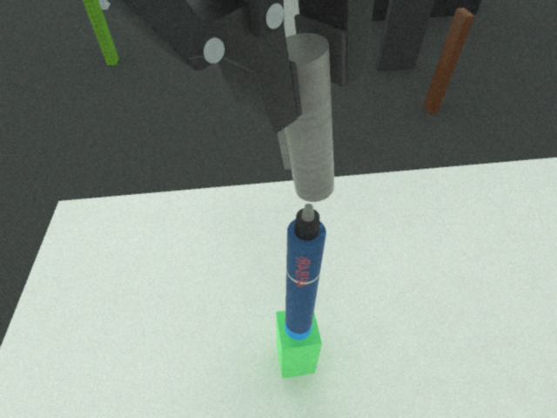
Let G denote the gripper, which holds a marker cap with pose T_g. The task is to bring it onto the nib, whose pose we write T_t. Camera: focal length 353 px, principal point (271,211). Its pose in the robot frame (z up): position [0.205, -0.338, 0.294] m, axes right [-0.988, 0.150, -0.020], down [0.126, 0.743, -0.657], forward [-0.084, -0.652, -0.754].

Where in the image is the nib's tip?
(308,206)

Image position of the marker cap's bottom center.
(314,186)

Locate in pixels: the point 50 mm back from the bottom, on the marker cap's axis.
(302,72)

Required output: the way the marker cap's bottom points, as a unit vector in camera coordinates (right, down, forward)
[0.17, 0.59, 0.79]

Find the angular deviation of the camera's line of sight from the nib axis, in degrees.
42°

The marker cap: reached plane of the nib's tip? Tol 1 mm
no

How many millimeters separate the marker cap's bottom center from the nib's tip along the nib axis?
10.7 mm

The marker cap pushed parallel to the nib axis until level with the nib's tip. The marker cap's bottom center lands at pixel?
(312,205)

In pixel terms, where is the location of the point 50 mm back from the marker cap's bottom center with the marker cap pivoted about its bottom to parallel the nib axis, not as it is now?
(327,63)

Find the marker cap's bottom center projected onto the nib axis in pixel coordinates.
(310,188)

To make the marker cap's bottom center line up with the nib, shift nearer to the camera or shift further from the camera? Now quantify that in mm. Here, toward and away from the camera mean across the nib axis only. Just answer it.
nearer, 0.8 mm

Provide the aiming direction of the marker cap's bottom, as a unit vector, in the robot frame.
[-0.16, -0.05, -0.99]

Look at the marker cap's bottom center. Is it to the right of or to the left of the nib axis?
right

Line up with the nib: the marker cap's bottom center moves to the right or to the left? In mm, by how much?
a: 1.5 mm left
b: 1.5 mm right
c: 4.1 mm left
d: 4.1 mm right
a

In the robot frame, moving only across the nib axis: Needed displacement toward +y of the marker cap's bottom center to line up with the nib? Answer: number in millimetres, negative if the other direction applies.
0.3

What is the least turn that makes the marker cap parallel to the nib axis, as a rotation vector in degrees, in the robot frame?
[3, -9, 0]

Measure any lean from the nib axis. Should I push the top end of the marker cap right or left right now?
Right

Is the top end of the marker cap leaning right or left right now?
Left

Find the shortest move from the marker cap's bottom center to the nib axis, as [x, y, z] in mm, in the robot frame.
[1.7, 0.3, 0.0]

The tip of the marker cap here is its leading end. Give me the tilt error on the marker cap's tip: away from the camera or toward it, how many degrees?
Away from the camera, 5°

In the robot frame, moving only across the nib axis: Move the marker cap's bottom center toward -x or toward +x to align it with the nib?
+x
